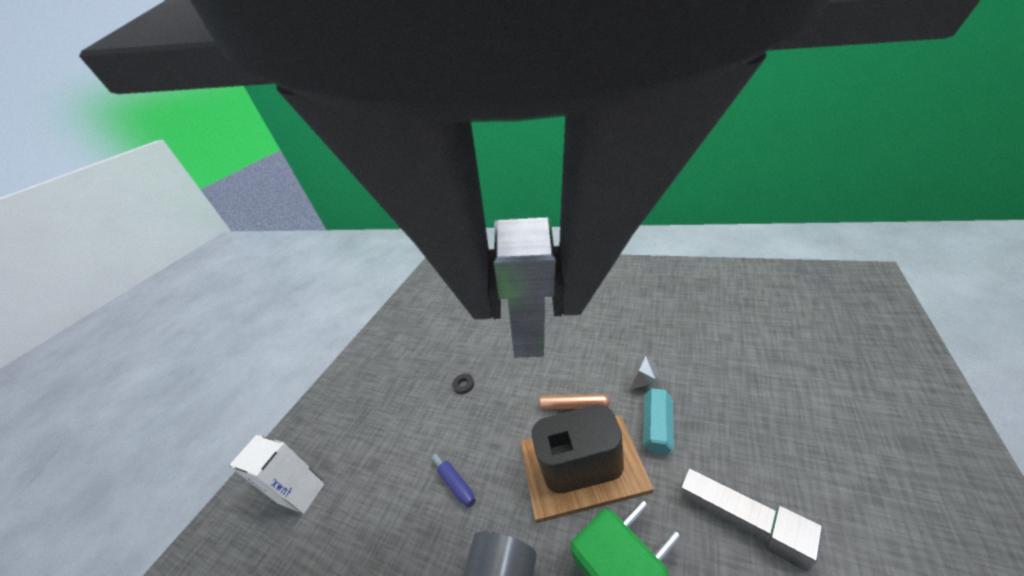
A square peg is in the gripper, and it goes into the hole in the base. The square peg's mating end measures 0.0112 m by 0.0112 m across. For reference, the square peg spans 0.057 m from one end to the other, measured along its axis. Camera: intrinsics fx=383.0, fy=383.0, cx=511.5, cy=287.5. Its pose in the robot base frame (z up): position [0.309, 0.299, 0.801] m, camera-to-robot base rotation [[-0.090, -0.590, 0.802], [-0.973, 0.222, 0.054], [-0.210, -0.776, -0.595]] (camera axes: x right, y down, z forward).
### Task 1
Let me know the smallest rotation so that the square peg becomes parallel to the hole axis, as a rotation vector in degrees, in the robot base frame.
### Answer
[-7, 15, 0]
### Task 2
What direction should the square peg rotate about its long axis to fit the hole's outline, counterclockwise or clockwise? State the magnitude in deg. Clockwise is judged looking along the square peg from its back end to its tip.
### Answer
Counterclockwise, 10 degrees
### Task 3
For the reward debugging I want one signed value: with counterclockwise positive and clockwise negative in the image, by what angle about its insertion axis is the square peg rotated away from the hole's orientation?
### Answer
-10°
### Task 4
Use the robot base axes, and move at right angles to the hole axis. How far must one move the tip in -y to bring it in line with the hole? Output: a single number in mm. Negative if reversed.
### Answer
2.1
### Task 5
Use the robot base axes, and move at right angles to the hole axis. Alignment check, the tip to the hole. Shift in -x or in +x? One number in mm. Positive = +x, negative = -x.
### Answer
10.7
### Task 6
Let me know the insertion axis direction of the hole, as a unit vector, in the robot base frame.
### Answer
[0.00, 0.00, -1.00]
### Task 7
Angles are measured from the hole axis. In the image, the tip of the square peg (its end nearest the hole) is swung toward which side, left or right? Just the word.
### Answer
left
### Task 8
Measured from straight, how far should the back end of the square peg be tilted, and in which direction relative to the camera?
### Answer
16°, away from the camera
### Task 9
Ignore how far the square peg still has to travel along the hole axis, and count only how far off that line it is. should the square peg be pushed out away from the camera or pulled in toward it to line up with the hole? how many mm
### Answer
pushed out away from the camera, 10.5 mm
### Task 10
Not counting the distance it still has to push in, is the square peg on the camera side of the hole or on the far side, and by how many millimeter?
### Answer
On the camera side, 10.5 mm.
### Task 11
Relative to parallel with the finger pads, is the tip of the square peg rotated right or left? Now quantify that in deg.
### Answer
0 degrees
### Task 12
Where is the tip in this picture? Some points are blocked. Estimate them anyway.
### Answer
[528, 344]
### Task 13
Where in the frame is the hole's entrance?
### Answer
[560, 442]
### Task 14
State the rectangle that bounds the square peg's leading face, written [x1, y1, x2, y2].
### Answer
[513, 330, 544, 357]
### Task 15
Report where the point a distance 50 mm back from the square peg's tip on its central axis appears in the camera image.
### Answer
[524, 255]
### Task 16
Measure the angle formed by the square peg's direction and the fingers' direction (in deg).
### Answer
0 degrees
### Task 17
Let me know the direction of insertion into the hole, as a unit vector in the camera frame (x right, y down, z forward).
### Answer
[0.21, 0.78, 0.59]
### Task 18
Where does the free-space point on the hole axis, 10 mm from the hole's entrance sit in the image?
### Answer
[557, 432]
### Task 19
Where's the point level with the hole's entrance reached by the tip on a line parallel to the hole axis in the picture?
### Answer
[560, 462]
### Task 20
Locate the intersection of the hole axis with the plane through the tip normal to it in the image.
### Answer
[530, 324]
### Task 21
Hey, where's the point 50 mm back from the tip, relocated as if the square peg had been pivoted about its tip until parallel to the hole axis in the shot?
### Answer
[498, 231]
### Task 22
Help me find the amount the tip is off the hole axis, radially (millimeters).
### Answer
10.9 mm
